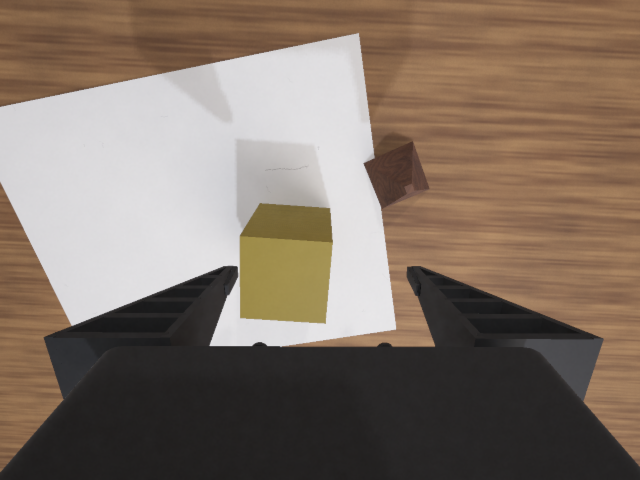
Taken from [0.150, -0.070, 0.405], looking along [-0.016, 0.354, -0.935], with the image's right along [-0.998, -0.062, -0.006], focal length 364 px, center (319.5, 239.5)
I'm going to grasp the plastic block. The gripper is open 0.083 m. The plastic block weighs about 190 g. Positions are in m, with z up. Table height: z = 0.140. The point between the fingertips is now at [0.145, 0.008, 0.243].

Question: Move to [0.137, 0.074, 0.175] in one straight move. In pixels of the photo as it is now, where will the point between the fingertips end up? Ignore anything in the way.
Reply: [327, 313]

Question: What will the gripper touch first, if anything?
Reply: The plastic block

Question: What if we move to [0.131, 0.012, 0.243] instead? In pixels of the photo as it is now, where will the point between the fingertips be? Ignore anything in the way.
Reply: [348, 280]

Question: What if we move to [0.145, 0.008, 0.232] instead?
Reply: [322, 262]
